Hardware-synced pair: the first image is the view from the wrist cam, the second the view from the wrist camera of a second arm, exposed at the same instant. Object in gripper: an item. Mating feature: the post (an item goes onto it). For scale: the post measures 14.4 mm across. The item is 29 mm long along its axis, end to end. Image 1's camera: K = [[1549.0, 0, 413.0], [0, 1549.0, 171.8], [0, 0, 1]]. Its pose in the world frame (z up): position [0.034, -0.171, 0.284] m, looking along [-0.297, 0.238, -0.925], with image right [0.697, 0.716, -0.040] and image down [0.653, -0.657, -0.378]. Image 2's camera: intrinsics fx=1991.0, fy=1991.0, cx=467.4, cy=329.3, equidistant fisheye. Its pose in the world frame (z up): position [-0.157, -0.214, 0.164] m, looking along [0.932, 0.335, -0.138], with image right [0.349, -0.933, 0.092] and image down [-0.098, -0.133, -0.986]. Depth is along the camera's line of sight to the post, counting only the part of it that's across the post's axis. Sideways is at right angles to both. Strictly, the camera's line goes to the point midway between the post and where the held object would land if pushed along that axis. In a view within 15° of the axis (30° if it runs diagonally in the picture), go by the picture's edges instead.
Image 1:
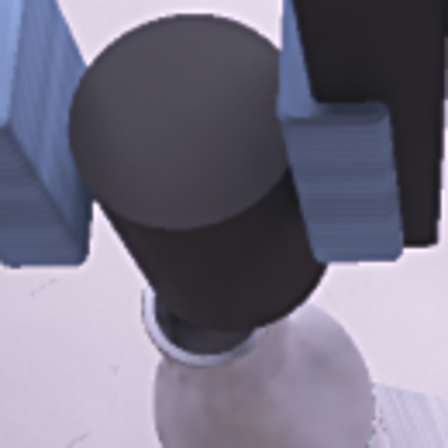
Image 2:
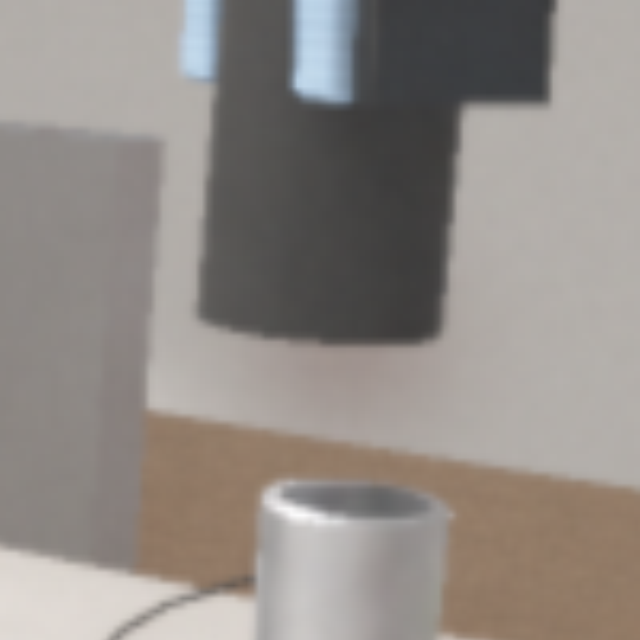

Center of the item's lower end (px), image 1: [237, 239]
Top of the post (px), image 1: [209, 301]
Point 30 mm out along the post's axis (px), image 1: [153, 197]
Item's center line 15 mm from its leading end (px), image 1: [212, 182]
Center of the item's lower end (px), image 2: [319, 325]
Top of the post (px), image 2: [356, 499]
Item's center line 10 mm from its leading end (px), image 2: [329, 196]
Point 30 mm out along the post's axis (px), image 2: [390, 105]
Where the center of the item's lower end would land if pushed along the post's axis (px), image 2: [306, 485]
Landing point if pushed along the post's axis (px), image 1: [254, 279]

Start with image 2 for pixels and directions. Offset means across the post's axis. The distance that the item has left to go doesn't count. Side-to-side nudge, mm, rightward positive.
4 mm

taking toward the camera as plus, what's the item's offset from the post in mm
-3 mm

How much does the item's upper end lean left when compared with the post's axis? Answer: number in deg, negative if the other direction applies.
0.0

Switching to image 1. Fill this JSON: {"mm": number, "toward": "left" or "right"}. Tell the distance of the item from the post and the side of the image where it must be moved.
{"mm": 5, "toward": "left"}

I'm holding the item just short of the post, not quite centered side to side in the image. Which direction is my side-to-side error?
Rightward.

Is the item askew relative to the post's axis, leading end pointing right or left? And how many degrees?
0.0°
